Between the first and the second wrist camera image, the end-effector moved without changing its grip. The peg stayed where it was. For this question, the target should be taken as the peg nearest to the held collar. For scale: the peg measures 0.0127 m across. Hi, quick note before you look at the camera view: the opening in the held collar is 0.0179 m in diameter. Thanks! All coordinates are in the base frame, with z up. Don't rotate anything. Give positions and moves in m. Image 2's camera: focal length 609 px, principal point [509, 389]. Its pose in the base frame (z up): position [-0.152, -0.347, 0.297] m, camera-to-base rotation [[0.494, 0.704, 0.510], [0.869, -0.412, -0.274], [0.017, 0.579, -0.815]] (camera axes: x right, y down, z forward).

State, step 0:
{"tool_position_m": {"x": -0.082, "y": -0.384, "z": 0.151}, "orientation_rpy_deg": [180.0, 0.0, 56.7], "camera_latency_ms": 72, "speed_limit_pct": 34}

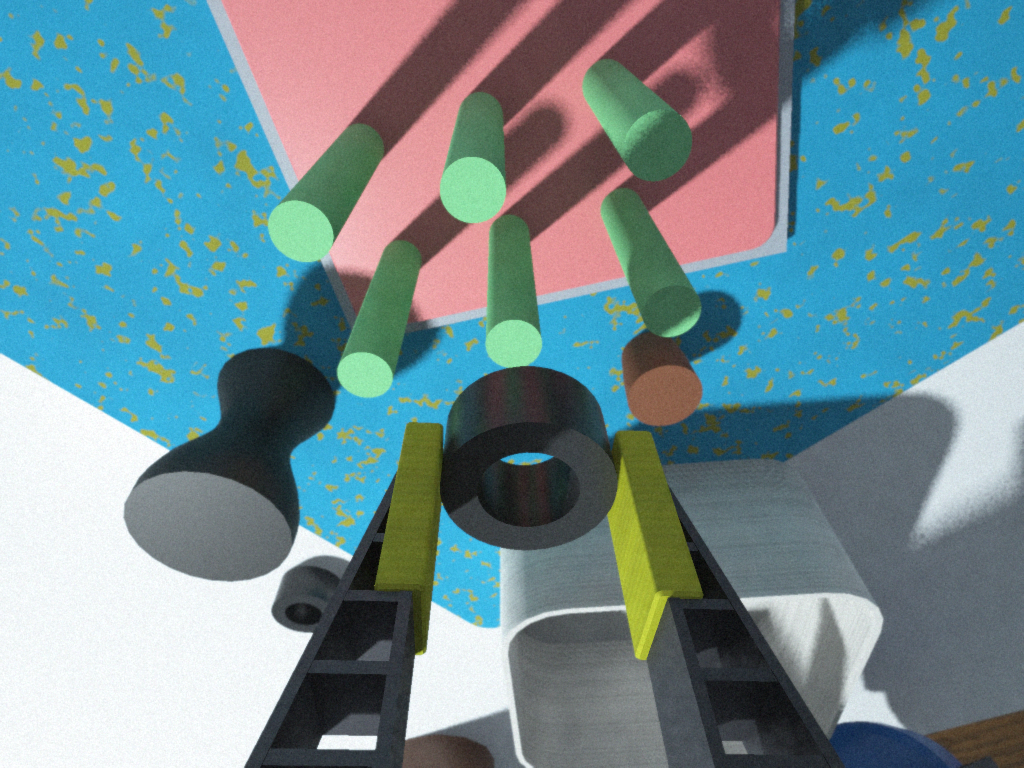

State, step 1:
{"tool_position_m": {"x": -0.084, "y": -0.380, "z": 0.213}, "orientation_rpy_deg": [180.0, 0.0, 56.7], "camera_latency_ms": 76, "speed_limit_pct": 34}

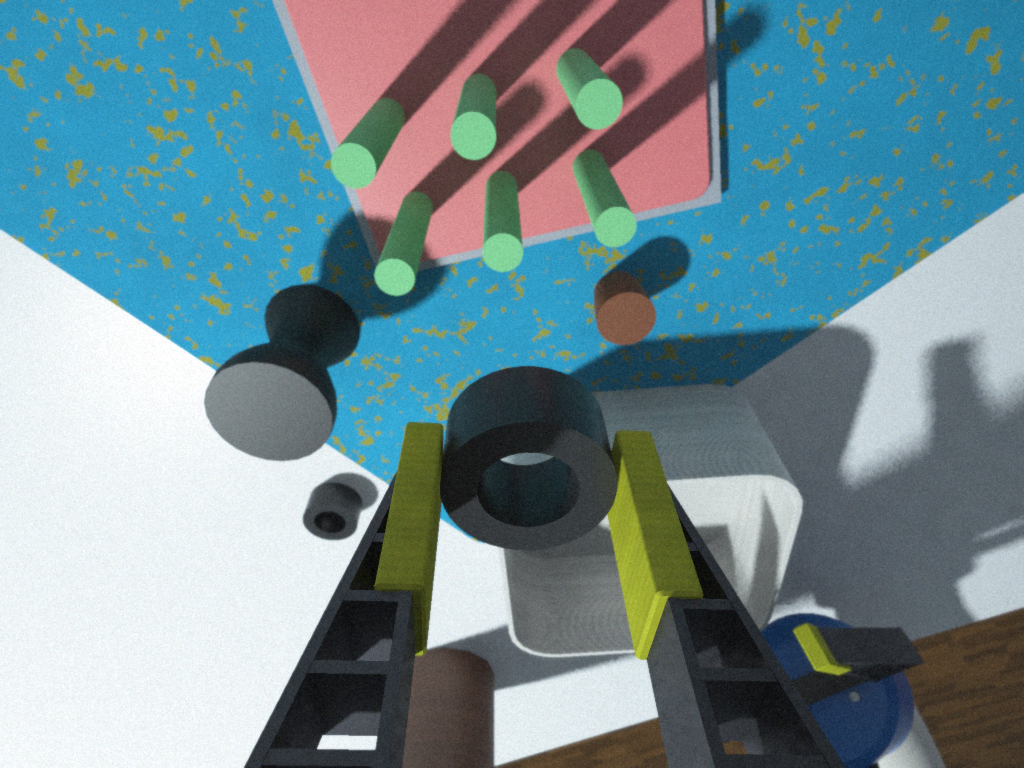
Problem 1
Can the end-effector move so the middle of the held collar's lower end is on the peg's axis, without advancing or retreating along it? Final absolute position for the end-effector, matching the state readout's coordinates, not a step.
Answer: {"x": -0.086, "y": -0.383, "z": 0.213}

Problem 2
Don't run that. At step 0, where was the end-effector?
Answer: {"x": -0.082, "y": -0.384, "z": 0.151}
